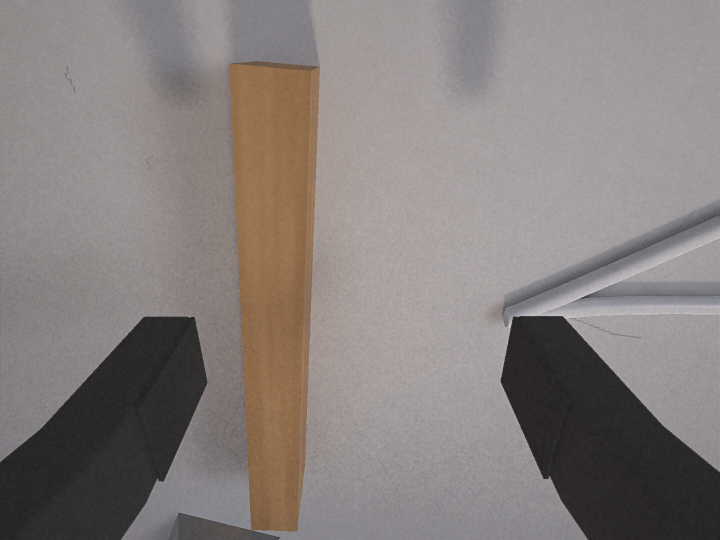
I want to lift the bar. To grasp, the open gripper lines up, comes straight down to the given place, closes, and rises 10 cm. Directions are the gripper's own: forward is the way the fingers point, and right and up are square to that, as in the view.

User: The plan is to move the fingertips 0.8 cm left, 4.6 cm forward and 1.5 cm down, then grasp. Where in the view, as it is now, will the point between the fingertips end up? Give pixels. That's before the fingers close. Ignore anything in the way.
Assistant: [328, 299]

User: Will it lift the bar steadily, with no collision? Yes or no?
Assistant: Yes
